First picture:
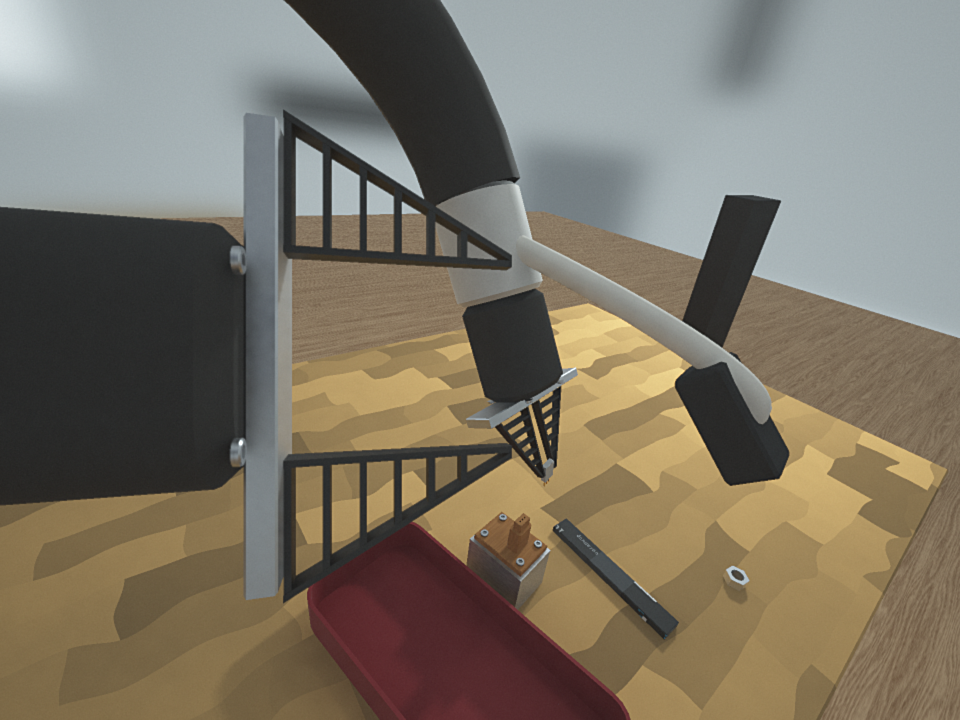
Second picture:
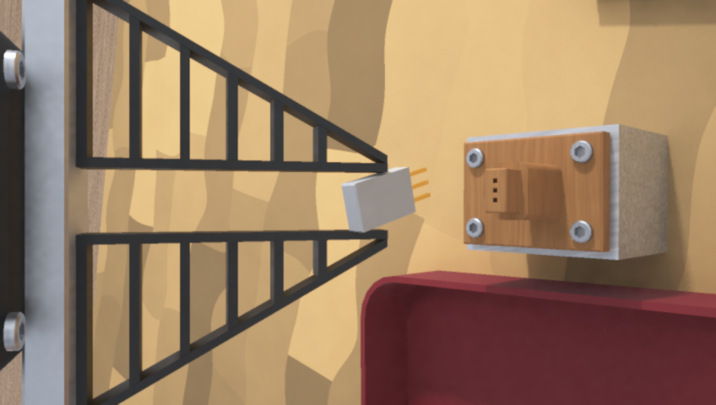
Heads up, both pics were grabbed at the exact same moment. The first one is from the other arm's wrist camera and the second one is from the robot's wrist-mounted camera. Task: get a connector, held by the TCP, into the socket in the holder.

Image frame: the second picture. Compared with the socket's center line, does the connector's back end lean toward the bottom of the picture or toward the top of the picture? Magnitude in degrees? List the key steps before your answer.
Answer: Tip at (427, 181)
20 mm back along its center line: (357, 206)
If it were straight, that would be at (354, 178)
The difference has a component of 27.4 px toward the bottom of the picture
At about 5.75 px/mm, that's 27.4 / 5.75 = 4.8 mm
Its back end leans asin(4.8 / 20) = 14° that way, so its tip points toward the top of the picture
=> 14° down

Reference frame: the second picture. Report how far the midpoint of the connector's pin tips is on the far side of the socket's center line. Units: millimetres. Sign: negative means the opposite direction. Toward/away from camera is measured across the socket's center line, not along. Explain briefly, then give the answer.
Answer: The second picture: tip at (427, 181), socket at (494, 190)
The first picture: tip at (546, 483), socket at (522, 519)
Let g be the gap along the axis, d the offset away from the second picture's camera, and s the offset downward in the second picture
s ≈ -1.4 mm
In the second picture it looks 13.1 mm out along the axis: 0.53 g + 0.85 d + 0.01 s = 13.1
In the first picture it looks 11.0 mm across the axis (right is positive): -0.86 d - 0.52 s = 11.0
Solving: g = 43.9 mm, d = -11.9 mm
=> -11.9
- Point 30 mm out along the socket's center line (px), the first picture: (528, 489)
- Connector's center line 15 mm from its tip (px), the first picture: (547, 469)
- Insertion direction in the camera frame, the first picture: [-0.11, 0.88, 0.46]
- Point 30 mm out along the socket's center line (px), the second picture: (422, 188)
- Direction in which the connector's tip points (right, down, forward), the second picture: [0.68, -0.24, 0.69]
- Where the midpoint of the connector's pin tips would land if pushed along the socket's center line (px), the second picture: (537, 186)
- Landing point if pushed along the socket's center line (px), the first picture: (536, 528)

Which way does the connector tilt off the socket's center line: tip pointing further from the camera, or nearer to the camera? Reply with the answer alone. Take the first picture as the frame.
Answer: Further
